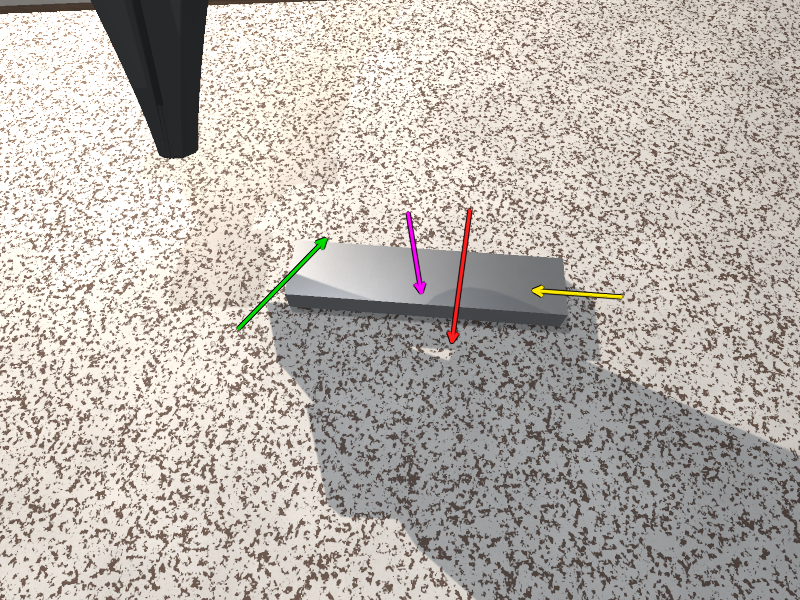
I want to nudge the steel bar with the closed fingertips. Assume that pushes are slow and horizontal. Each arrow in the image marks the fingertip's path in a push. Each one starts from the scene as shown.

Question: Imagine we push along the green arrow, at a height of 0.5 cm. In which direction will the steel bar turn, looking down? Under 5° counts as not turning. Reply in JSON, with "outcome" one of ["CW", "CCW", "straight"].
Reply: {"outcome": "CW"}

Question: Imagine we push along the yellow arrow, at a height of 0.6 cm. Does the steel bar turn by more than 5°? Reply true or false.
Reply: false

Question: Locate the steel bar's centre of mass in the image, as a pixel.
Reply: (425, 282)
